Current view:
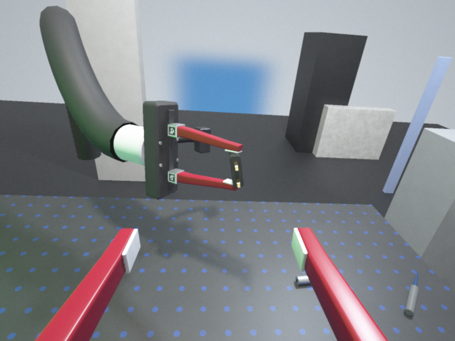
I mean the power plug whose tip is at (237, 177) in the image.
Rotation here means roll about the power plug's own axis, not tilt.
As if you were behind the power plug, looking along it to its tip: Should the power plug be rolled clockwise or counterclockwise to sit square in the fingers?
Counterclockwise
